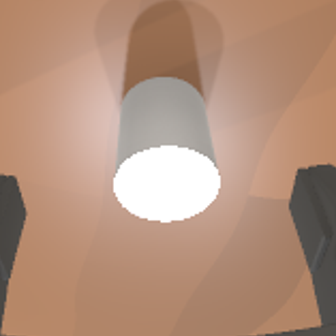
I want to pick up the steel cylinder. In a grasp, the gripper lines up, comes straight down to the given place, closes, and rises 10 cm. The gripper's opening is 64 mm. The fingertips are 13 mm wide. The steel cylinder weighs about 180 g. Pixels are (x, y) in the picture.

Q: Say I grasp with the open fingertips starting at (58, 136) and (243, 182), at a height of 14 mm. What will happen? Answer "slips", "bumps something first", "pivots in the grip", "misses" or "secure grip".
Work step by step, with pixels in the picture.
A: Way in: clear.
The fingers overlap it by 21 mm from their tips.
Width at the pads: 27 mm
Once gripped, the pads press on it about 15° from head-on.
Weight: about 180 g
Center of mass: (164, 146), 10 mm horizontally from the middle of where it's gripped
The pads can hold that.
Answer: secure grip
